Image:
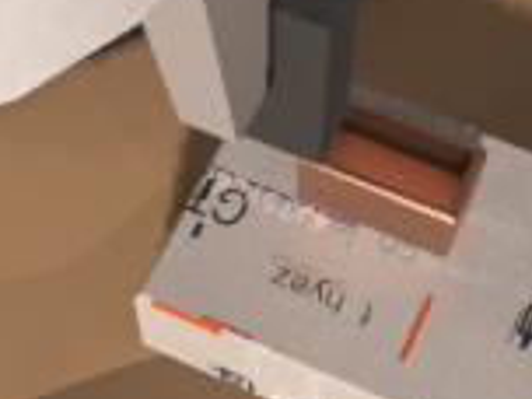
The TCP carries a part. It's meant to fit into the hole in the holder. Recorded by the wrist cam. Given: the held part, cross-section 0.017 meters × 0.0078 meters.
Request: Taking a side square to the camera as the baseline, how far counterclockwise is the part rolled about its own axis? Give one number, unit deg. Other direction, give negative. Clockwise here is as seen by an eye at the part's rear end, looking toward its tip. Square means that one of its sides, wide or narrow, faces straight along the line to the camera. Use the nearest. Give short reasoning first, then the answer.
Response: Across its tip, its midline runs from (200, 86) to (333, 140)
Square to the camera, that would run from (192, 113) to (339, 113)
So it's rolled about 25° clockwise
=> -25
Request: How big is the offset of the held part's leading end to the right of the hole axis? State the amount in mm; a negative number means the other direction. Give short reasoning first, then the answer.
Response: Tip at (266, 113), hole at (393, 153)
Gap along the axis ≈ 8.4 mm
Pushed straight in, it lands at (265, 150)
Its miss has a component of 127.7 px left
Scale that way ≈ 8.31 px/mm
Offset = 127.7 / 8.31 = 15.4 mm
=> -15.4
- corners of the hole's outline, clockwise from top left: (340, 99), (475, 152), (449, 210), (311, 154)
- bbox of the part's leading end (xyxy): [185, 61, 347, 167]
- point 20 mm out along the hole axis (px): (409, 60)
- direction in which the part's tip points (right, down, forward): [0.00, 0.45, 0.89]
